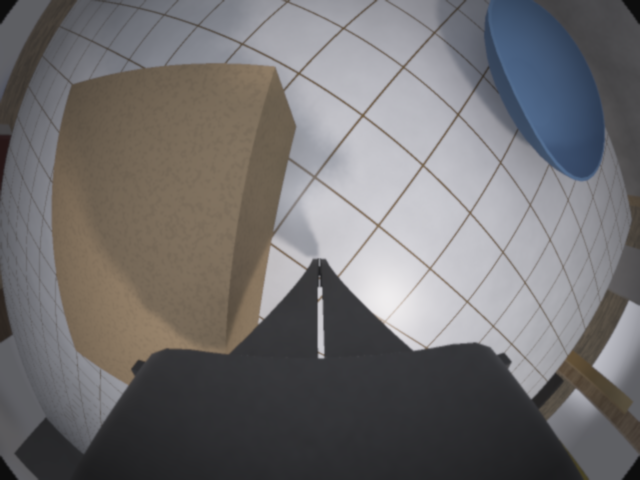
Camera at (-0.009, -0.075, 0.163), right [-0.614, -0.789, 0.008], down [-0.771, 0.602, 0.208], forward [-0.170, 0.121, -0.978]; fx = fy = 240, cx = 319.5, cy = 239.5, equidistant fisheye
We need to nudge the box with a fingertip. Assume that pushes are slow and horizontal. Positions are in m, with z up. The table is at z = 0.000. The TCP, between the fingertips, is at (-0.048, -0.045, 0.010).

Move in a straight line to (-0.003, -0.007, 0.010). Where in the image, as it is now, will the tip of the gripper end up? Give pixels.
(235, 247)

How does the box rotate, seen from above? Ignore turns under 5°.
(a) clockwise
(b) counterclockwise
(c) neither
c
